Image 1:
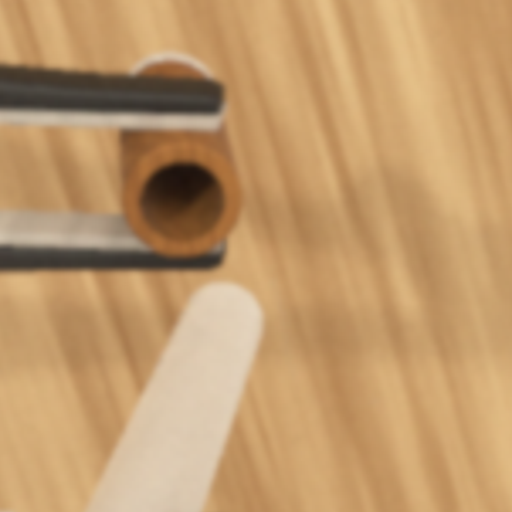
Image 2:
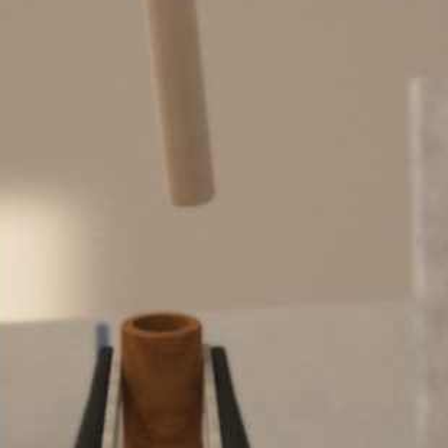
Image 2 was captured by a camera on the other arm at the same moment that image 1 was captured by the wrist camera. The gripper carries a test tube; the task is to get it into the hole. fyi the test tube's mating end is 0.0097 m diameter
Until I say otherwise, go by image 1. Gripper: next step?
Tilt the test tube's back end 10° to the right and 7° further from the camera, pivoting on its tip. Move the test tube 3 mm to the left and 7 mm nearer to the camera. Then guide it straight in.
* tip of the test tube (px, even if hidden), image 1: (224, 318)
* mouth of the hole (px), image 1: (182, 201)
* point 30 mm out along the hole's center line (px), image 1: (194, 288)
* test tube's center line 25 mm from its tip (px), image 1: (195, 389)
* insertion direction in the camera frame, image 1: [-0.02, -0.24, 0.97]
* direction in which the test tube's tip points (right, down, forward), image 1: [0.17, -0.14, 0.97]
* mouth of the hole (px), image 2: (161, 323)
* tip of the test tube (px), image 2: (192, 199)
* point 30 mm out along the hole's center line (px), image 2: (158, 171)
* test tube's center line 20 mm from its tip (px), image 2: (181, 101)
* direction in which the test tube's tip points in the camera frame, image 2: [0.12, 0.96, 0.26]
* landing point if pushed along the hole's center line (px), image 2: (193, 317)
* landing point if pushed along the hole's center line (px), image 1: (211, 246)
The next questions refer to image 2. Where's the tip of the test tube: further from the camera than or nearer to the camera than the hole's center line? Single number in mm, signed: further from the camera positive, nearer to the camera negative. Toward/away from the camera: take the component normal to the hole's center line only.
+4
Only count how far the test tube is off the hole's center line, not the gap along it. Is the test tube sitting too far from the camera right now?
Yes
